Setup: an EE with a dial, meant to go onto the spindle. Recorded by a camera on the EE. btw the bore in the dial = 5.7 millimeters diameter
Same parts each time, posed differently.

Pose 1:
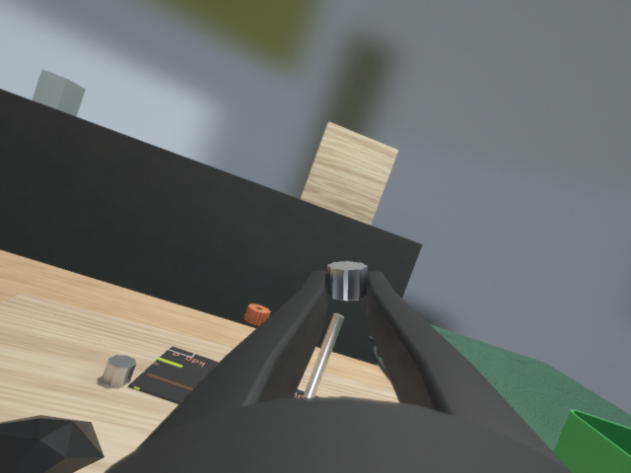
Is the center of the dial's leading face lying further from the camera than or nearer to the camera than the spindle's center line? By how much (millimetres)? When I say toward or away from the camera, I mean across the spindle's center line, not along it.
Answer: nearer, 3 mm
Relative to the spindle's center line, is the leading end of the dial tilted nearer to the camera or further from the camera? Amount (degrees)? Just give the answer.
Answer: further, 8.0°
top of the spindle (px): (338, 315)

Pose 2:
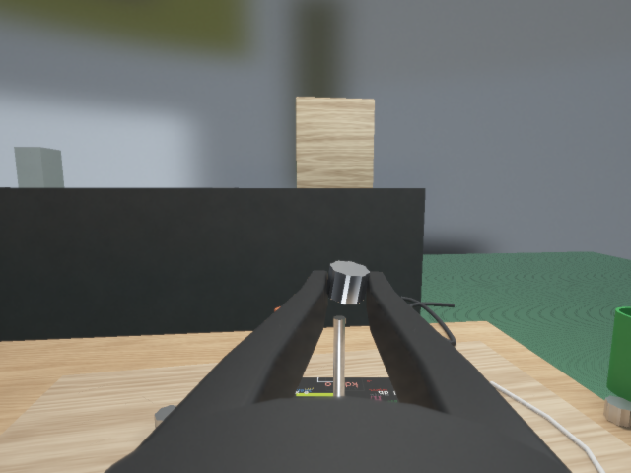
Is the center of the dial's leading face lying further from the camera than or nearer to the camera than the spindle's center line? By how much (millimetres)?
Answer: further, 3 mm
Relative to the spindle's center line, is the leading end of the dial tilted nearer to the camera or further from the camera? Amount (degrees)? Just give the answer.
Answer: further, 7.5°
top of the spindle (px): (339, 317)

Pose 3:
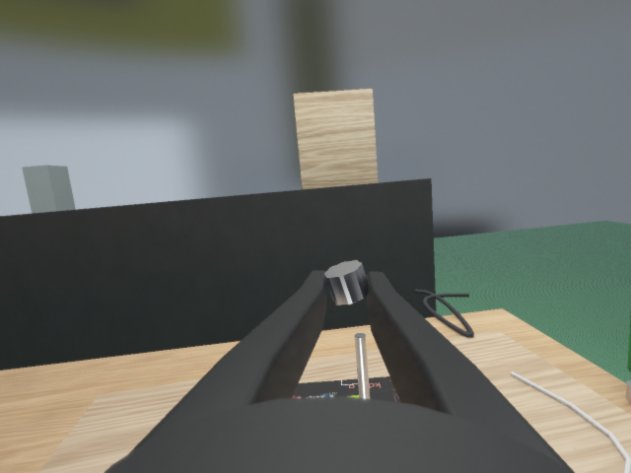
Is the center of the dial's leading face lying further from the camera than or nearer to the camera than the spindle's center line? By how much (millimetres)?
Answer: nearer, 2 mm
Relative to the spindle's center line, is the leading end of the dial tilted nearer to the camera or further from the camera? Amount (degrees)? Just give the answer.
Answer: further, 4.8°
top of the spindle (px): (359, 335)

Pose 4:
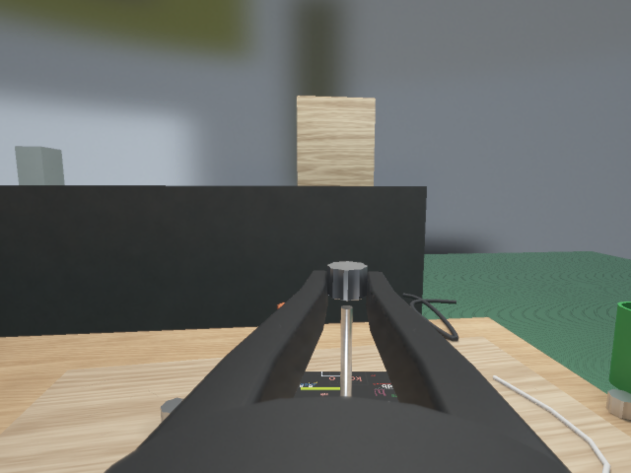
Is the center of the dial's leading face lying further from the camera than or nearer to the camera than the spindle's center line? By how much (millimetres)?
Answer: 0 mm
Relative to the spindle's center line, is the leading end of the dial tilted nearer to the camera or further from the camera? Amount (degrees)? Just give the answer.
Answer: 0.0°
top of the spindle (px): (346, 307)

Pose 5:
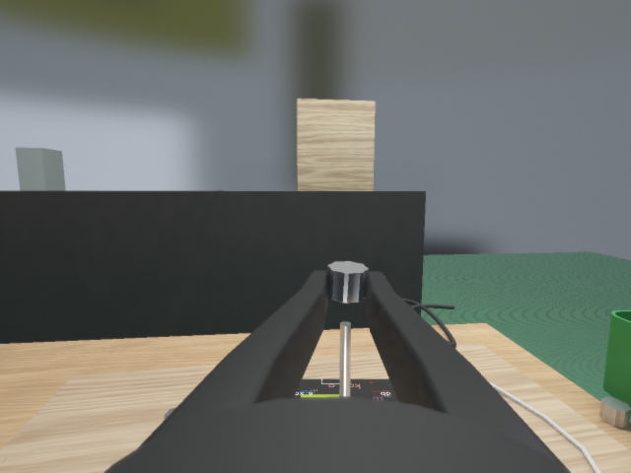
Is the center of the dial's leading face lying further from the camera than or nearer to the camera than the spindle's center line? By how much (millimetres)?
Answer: nearer, 5 mm
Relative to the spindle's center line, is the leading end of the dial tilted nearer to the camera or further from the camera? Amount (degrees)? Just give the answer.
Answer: further, 4.8°
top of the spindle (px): (345, 323)

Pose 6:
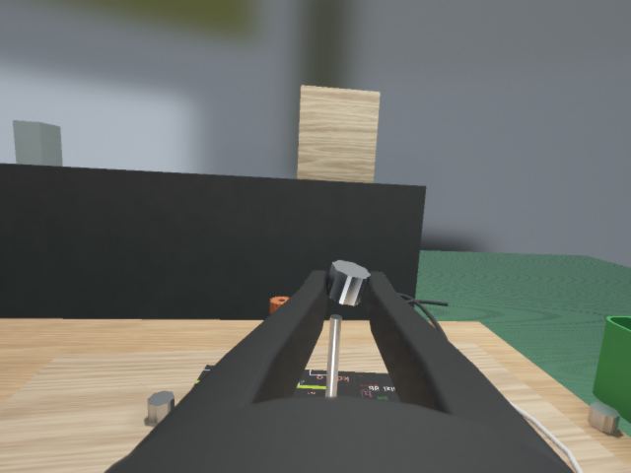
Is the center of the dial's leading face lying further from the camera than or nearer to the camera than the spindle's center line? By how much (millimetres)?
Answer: further, 1 mm
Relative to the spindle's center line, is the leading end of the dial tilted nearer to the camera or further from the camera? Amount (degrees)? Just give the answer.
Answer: further, 6.2°
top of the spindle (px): (335, 316)

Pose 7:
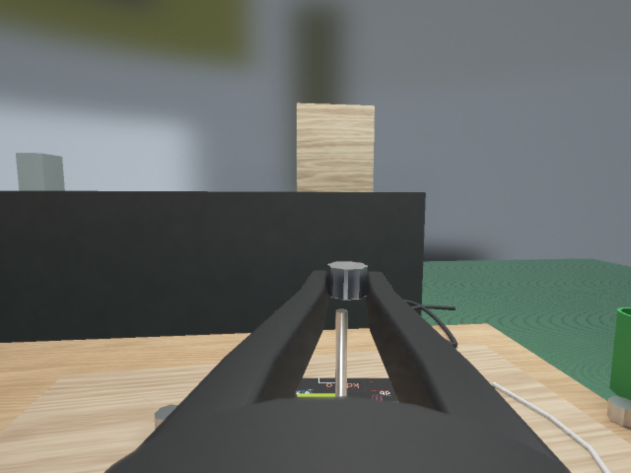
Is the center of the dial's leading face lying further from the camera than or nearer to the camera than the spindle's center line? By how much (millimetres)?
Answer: further, 2 mm
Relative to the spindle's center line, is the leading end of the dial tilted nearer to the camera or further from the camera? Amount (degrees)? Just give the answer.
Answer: further, 0.1°
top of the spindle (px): (341, 310)
